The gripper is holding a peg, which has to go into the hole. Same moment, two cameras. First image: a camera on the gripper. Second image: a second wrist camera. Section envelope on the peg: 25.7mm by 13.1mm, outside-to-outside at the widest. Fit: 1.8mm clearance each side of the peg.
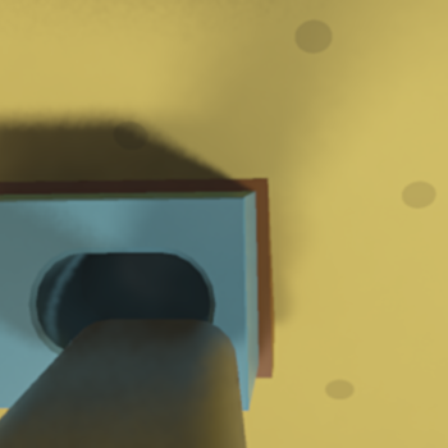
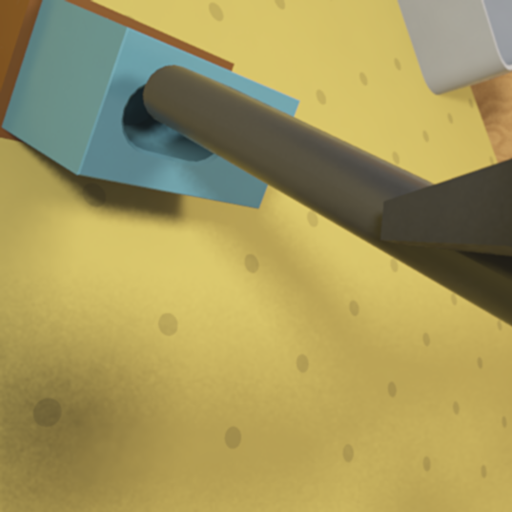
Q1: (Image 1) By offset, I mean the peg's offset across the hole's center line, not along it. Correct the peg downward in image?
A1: No

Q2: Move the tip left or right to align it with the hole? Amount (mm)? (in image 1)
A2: 6.9 mm left

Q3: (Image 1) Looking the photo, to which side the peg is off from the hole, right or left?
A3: Right

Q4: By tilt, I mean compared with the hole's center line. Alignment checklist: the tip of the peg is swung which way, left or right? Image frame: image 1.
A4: left
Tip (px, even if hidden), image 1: (152, 362)
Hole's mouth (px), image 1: (121, 304)
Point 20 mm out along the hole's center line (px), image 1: (92, 326)
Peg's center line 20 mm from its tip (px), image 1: (140, 394)
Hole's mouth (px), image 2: (181, 125)
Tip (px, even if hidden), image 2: (194, 102)
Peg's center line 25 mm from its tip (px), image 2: (259, 136)
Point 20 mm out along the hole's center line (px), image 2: (234, 152)
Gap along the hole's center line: 10.2 mm
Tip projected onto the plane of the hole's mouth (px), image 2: (167, 89)
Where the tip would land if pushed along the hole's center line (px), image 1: (162, 348)

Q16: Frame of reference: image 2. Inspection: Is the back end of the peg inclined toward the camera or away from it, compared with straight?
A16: The back end is inclined 5.2° toward the camera.

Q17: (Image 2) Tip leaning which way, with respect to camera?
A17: Away from the camera.
